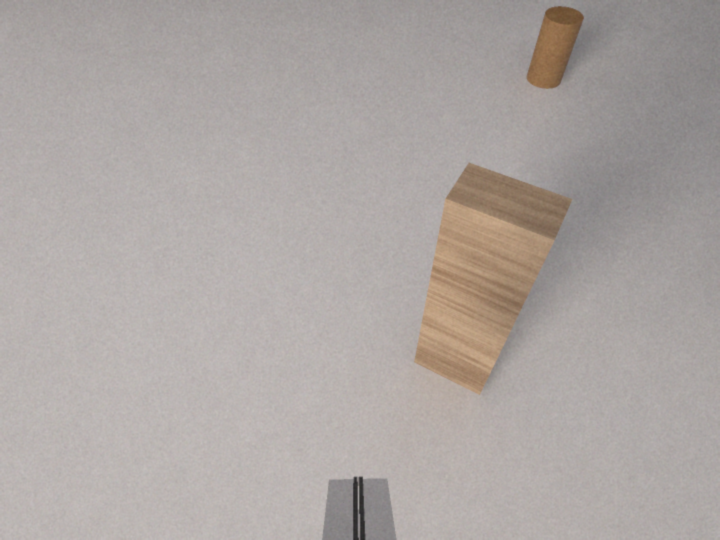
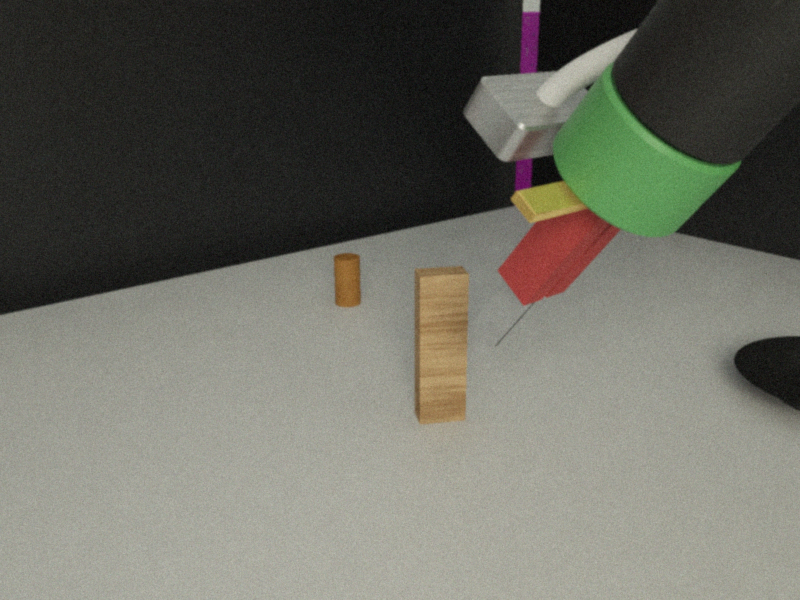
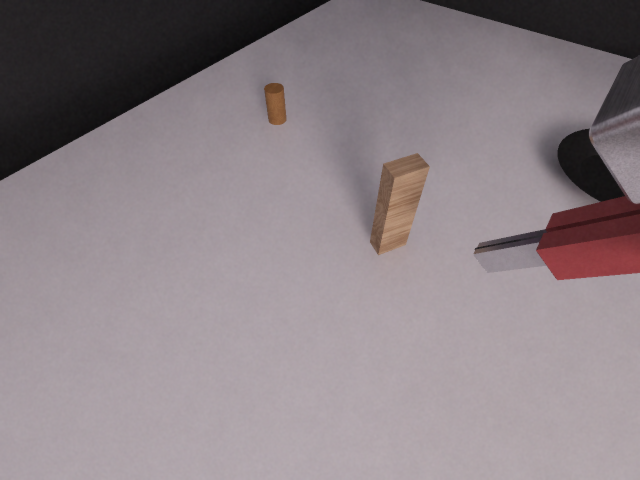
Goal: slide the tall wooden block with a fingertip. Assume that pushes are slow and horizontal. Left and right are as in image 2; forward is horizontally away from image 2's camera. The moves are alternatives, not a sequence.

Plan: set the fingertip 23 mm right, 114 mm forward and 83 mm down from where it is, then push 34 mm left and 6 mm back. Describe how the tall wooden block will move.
It slides, and turns counterclockwise by about 20° (seen from above).

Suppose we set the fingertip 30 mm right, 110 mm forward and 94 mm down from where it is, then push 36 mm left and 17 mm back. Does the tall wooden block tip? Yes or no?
No
